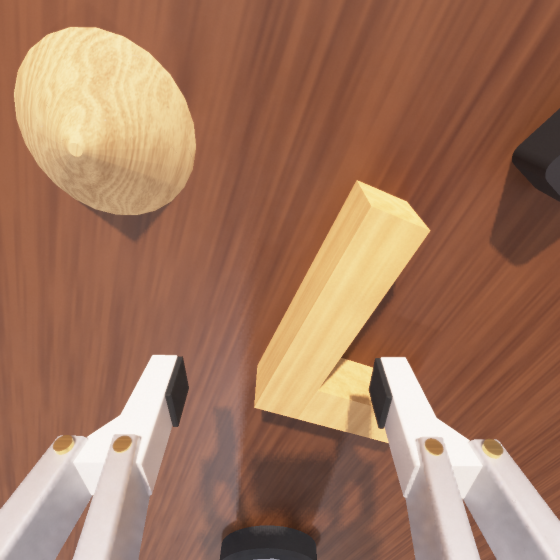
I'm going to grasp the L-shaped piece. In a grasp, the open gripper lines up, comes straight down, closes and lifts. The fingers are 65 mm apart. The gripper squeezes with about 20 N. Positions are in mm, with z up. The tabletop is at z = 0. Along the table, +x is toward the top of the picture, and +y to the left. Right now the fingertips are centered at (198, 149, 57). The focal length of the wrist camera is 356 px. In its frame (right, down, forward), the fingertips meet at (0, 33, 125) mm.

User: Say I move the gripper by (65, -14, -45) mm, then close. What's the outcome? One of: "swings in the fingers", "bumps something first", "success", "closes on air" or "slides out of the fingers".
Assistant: closes on air

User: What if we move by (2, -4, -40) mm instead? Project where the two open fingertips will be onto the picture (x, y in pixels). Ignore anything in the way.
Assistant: (214, 299) and (361, 300)

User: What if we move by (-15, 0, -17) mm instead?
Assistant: (200, 366) and (357, 368)
